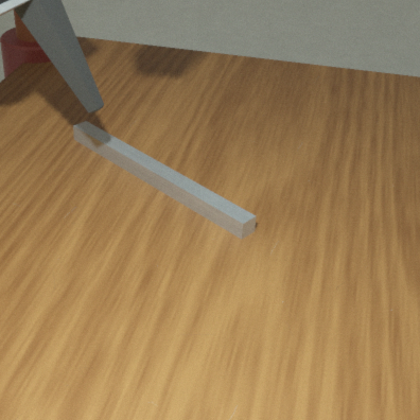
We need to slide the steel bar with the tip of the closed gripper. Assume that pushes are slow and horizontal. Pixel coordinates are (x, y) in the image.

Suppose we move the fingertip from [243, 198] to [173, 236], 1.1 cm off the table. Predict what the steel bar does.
It slides, and turns clockwise by about 30° (seen from above).
